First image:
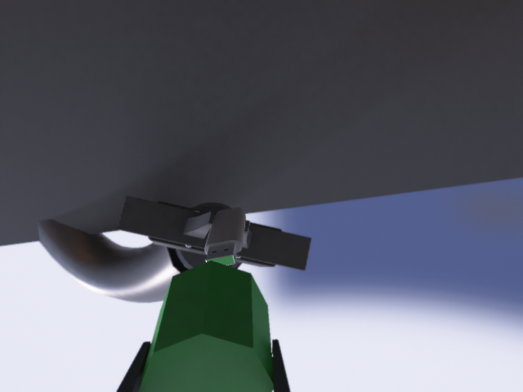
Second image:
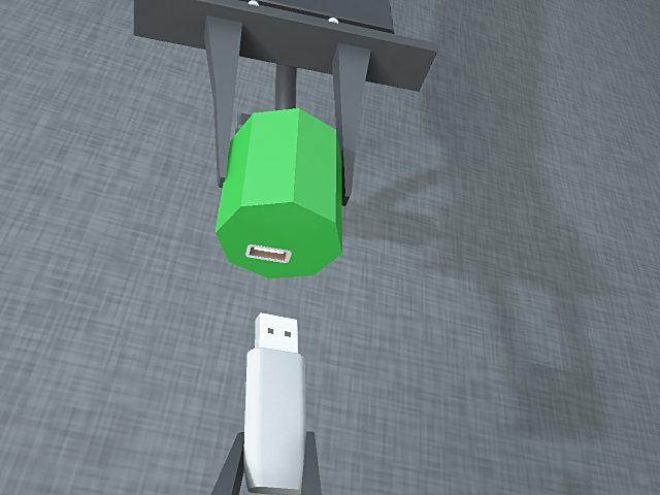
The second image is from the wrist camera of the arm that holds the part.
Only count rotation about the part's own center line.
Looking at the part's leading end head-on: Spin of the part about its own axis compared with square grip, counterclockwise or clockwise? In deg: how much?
Counterclockwise, 27 degrees
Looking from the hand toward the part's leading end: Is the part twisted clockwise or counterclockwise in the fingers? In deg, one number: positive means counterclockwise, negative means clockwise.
-27
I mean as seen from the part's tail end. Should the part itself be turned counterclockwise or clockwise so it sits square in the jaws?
Counterclockwise
